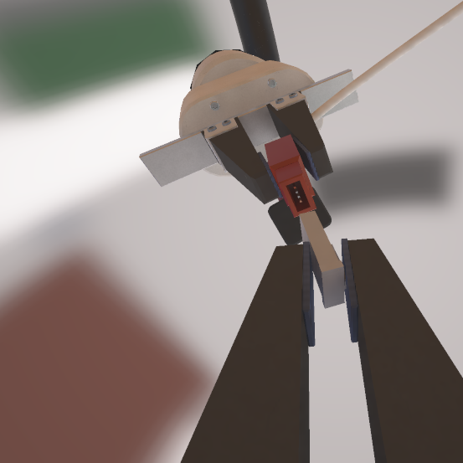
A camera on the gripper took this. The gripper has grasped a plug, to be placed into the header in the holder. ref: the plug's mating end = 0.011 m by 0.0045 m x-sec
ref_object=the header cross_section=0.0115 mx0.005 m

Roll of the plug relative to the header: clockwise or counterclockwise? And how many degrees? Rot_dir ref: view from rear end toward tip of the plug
Clockwise, 14°
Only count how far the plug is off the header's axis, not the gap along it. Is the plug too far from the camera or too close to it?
Too close to the camera, by 1 mm.
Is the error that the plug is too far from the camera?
No
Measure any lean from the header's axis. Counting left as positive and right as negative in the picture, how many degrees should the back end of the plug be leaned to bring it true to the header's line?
2°
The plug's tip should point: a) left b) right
b
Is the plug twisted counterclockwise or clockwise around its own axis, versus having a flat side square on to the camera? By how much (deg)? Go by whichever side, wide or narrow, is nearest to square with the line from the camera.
Clockwise, 13°
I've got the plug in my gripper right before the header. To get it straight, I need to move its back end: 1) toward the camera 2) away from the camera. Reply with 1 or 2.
1
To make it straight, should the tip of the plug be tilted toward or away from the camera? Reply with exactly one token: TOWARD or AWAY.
AWAY
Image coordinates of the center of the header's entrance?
x=298, y=196
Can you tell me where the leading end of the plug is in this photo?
x=308, y=227
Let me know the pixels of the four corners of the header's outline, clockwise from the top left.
x=285, y=185, x=299, y=180, x=310, y=206, x=297, y=212
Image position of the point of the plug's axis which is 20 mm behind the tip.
x=329, y=276
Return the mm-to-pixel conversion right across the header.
2.9
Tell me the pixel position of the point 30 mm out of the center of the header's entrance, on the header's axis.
x=317, y=251
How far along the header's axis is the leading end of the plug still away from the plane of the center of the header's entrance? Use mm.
21 mm
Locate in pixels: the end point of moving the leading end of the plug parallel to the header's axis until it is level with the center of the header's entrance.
x=297, y=193
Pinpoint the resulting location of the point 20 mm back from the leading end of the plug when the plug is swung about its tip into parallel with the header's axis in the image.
x=324, y=275
